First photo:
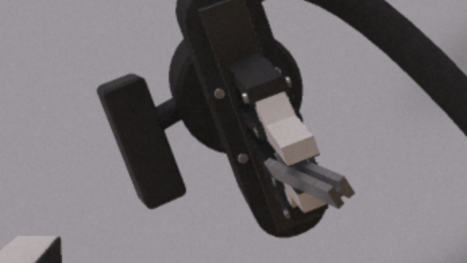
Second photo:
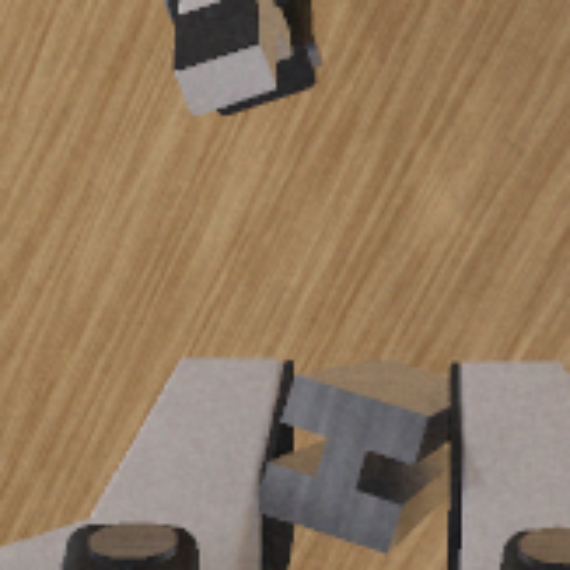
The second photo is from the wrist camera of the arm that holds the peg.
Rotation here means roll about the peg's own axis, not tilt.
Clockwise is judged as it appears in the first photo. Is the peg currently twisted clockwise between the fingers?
No
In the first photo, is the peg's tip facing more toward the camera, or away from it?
Toward
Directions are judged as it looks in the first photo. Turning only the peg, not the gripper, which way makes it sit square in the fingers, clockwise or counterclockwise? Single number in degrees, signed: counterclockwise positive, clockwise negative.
-16
